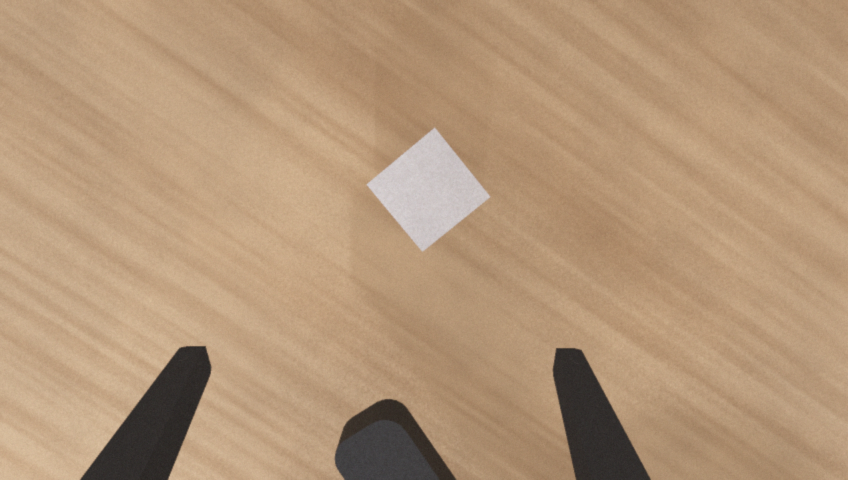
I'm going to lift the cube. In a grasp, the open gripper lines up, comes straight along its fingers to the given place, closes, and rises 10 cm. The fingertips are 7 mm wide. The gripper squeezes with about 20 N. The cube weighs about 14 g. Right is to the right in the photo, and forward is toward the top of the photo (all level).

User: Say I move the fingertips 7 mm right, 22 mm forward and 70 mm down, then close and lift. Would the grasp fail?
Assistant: Yes.

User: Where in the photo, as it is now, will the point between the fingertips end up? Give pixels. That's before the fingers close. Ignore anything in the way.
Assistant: [420, 214]
